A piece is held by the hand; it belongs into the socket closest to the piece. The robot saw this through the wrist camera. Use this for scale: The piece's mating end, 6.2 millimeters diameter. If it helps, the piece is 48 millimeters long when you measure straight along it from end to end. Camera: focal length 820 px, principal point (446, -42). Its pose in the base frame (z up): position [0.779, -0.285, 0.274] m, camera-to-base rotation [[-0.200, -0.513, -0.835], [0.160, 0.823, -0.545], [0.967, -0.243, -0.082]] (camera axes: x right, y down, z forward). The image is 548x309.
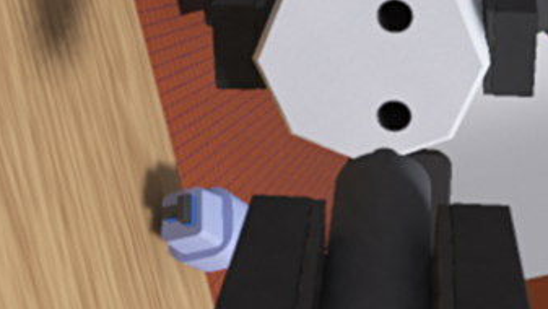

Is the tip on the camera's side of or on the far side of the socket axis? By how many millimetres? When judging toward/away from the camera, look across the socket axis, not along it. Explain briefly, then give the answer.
Tip at (384, 159), socket at (394, 116)
Gap along the axis ≈ 24.7 mm
Pushed straight in, it lands at (393, 98)
Its miss has a component of 17.9 px towards the camera
Scale that way ≈ 4.27 px/mm
Offset = 17.9 / 4.27 = 4.2 mm
=> 4.2 mm to the camera's side
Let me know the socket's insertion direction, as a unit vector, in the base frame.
[-0.65, -0.76, 0.00]
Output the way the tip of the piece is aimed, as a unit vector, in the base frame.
[-0.49, -0.87, 0.02]
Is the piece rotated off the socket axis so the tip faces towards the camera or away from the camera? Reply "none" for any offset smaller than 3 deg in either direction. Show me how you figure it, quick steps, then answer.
If it were straight, the piece would be seen about 31° from end-on
It's seen about 42° from end-on
Its back end leans 42 - 31 = 11° away from the camera, so its tip points towards the camera
=> towards
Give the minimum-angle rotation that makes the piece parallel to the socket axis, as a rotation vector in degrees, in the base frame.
[1, -1, -11]
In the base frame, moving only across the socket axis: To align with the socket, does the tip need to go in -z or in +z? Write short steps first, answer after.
Move right ≈ 0.6 mm, along [-0.30, 0.26, 0.92]
Move away from the camera ≈ 4.2 mm, along [-0.70, 0.60, -0.40]
z: 0.6 × 0.92 + 4.2 × -0.4 = -1.1 mm
=> -z
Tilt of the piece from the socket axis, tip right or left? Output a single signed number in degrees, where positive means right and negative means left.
-3
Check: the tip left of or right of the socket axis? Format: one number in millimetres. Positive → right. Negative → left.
-0.6
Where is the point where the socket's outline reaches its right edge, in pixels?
(410, 118)
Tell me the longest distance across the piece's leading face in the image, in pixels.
34
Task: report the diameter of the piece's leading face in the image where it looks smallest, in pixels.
26
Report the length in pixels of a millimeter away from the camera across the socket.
4.2
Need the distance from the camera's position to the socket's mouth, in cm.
17.8 cm
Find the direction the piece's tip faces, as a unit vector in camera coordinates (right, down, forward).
[-0.03, -0.47, 0.88]
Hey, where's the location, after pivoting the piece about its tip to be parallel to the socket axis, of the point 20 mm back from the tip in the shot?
(374, 225)
